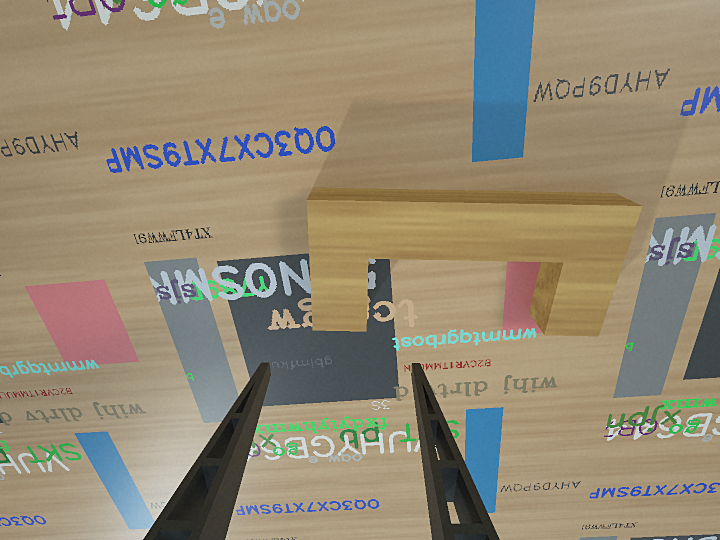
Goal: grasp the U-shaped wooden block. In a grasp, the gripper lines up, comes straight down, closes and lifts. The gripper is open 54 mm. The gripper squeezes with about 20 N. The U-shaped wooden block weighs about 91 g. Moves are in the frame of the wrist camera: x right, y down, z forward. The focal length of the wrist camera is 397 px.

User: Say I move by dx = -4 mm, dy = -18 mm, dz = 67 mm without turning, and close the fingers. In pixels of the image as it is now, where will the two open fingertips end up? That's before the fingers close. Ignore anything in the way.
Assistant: (290, 306) and (388, 306)

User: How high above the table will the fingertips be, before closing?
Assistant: 11 mm

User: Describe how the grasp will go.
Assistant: It's held firmly, and lifts cleanly.

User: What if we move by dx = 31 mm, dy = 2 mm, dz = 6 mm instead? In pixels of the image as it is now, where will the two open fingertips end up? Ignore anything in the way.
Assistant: (350, 369) and (487, 370)

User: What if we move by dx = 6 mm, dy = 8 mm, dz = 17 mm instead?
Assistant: (294, 378) and (421, 378)

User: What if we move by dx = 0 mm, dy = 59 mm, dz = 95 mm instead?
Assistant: (304, 425) and (391, 425)

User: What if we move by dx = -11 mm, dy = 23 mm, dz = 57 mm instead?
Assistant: (274, 386) and (377, 386)

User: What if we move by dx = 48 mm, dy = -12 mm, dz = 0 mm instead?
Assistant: (396, 336) and (538, 337)

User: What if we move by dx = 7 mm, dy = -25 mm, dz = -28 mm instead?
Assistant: (272, 311) and (445, 311)

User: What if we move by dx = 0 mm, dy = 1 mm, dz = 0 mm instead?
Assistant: (270, 370) and (411, 371)

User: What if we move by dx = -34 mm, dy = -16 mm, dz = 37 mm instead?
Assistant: (215, 316) and (328, 316)
